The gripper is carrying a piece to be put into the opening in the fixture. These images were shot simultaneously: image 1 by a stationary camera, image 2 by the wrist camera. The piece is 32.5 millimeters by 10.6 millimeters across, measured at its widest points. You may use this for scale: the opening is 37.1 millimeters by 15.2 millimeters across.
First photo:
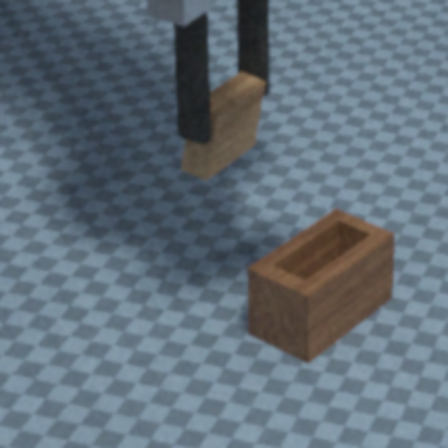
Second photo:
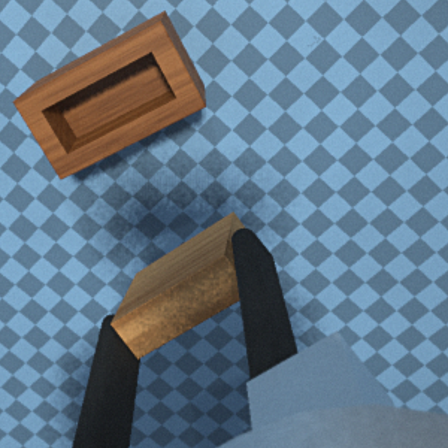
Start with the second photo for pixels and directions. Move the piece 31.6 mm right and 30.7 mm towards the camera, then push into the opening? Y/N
No. That move goes the wrong way. Swing the piece's back end 8° right and 2° away from the camera, pivoting on its leading end. Roll it 10° clockwise, as seen from its back end. Move the piece 31.6 mm left and 30.7 mm towards the camera. Then guide it straight in.
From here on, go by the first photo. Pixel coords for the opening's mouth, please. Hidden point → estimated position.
(322, 249)
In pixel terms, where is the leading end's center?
(218, 157)
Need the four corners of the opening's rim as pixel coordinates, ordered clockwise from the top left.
(272, 265), (338, 220), (371, 234), (306, 280)
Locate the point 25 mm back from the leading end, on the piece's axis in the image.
(228, 98)
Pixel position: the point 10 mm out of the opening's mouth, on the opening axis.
(323, 226)
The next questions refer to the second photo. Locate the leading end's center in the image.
(195, 258)
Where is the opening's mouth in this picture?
(108, 104)
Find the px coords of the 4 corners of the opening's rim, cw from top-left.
(41, 110), (151, 51), (176, 98), (67, 154)
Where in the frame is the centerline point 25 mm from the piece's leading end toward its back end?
(181, 303)
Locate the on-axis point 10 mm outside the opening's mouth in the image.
(103, 113)
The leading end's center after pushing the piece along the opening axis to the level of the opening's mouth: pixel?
(195, 219)
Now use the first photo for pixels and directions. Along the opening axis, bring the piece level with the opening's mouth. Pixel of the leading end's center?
(220, 215)
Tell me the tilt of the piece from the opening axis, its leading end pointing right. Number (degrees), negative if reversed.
-9
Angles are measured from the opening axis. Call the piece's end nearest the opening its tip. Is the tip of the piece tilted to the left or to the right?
The tip is tilted to the left.
